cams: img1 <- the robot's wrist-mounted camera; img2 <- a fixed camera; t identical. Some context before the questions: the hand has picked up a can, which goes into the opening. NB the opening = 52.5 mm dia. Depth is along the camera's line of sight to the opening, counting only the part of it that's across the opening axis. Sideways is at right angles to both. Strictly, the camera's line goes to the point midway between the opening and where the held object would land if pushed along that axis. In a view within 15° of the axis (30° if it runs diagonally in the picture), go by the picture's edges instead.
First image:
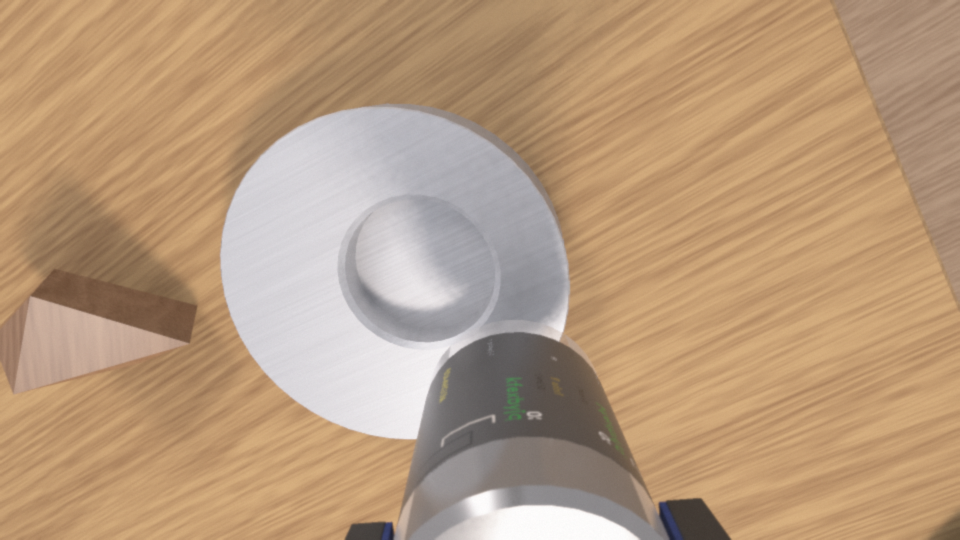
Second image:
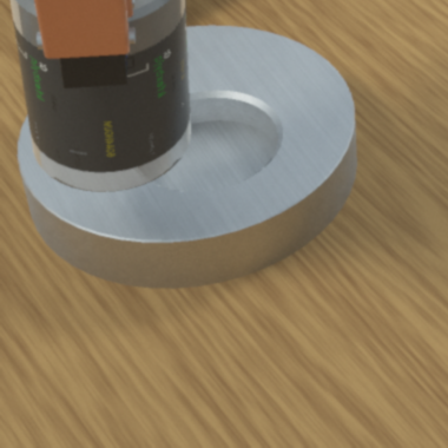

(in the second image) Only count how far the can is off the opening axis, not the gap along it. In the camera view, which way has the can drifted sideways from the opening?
To the left

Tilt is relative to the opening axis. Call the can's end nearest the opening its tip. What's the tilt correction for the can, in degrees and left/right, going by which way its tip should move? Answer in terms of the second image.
4° right

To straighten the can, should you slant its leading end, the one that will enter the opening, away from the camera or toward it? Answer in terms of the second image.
toward

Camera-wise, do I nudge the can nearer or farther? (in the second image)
farther

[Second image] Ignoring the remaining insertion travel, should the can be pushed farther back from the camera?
Yes.

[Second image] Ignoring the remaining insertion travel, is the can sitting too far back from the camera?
No.
